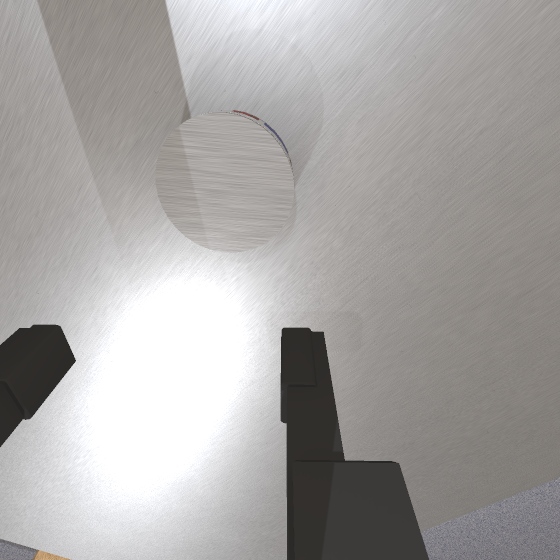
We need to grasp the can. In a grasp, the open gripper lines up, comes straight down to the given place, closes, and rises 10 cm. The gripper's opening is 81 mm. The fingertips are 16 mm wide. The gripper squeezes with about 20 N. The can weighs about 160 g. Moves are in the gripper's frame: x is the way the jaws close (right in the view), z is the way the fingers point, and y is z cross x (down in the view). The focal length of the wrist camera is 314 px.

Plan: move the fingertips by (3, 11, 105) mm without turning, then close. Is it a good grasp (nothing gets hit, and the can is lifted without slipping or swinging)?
No

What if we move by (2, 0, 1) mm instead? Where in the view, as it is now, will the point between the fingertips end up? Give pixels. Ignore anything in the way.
(179, 341)

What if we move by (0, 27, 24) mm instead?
(198, 354)
